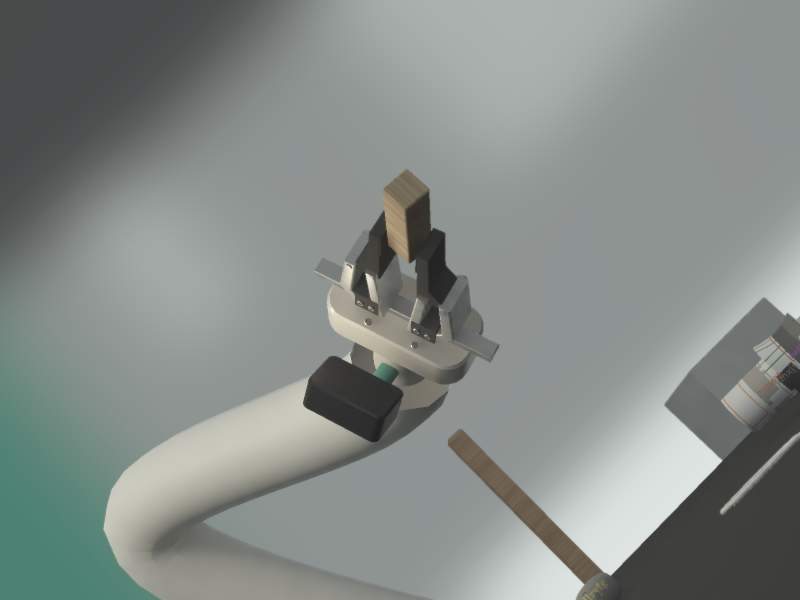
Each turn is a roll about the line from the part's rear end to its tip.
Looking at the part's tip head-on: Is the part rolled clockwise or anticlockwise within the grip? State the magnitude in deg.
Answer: 17.7 degrees clockwise
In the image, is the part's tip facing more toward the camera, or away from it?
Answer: toward
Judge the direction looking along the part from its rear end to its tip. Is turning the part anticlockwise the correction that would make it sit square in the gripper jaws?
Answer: no
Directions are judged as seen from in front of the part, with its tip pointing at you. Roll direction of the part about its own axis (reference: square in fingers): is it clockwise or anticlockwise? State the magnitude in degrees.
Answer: 17.7 degrees clockwise
